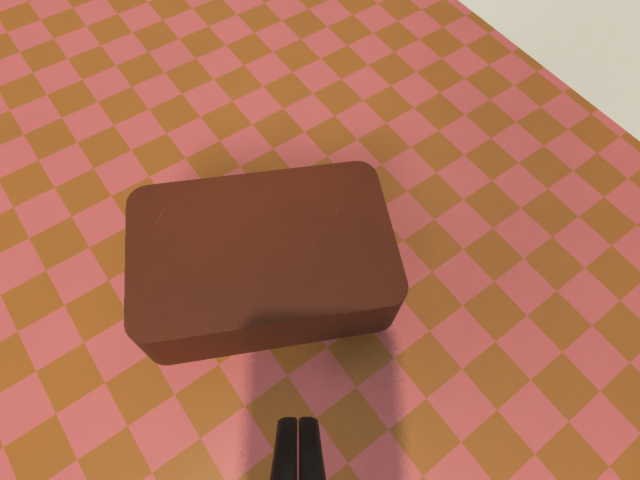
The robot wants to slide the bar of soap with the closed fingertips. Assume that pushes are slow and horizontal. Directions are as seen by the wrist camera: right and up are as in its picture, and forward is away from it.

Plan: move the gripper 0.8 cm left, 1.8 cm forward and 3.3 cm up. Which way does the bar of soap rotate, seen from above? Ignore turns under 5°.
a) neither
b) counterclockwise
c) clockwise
a

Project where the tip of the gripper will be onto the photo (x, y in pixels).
(273, 283)

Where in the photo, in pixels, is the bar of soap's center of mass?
(264, 259)

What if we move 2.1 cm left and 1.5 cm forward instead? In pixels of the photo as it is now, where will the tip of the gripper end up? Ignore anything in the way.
(226, 403)

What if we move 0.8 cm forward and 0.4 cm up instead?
(299, 396)
